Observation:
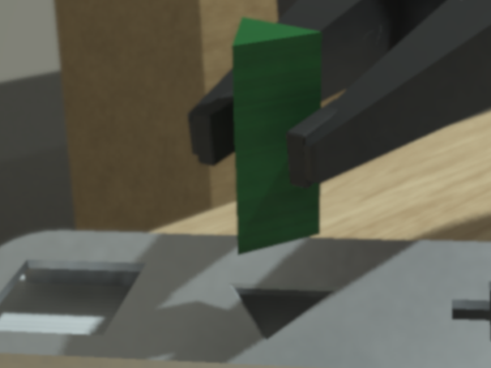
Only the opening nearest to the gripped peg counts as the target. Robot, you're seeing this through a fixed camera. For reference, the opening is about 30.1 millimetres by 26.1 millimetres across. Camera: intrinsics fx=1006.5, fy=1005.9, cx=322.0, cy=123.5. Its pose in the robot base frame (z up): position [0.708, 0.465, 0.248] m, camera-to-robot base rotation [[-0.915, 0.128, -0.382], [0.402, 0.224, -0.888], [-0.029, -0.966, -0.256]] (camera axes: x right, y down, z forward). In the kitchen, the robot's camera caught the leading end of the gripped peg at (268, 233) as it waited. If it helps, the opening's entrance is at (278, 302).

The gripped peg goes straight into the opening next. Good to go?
No. Swing the gripped peg's tail end 3 deg to the left, pivoting on its tip. Twist it 23 deg anticlockwise, as seen from its tail end. Move the gripped peg 1 mm to the right and 5 mm away from the viewer. Then push it straight in.

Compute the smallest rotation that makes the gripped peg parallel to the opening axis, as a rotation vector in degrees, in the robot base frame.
[2, 3, 0]

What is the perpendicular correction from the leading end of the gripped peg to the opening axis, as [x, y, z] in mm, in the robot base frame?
[-2.9, -4.5, 0.7]

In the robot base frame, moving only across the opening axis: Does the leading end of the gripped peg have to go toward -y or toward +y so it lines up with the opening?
-y

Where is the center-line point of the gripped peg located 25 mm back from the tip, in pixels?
(267, 149)

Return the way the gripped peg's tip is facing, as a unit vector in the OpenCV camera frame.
[-0.01, 0.92, 0.38]

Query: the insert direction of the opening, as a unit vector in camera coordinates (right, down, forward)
[0.05, 0.93, 0.38]

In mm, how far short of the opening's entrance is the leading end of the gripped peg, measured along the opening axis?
25 mm

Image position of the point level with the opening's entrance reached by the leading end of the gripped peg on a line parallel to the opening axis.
(274, 312)
